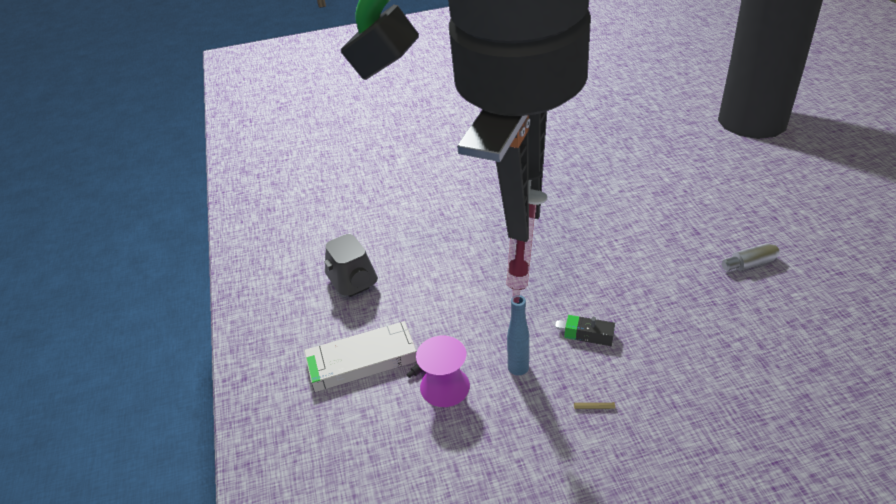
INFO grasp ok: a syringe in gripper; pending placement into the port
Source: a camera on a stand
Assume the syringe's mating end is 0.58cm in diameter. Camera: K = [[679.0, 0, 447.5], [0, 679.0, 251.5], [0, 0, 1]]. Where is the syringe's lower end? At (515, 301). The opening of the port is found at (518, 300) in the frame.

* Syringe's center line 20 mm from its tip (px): (517, 278)
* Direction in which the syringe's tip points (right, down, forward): [-0.02, 0.84, 0.54]
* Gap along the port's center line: 6.6 mm
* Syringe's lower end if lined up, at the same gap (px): (518, 293)
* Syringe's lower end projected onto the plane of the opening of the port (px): (515, 307)
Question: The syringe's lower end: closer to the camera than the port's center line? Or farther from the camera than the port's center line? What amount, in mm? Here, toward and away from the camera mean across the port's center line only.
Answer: 7.4 mm closer
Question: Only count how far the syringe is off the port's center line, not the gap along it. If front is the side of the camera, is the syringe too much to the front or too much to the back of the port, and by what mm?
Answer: Too much to the front, 7.4 mm.
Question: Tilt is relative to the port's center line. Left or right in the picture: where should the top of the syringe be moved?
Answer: Left
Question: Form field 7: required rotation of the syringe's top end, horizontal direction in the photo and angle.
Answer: Left, 4.2°
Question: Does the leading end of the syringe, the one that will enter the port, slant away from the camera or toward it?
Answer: toward
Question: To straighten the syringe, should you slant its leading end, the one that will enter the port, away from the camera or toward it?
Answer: away
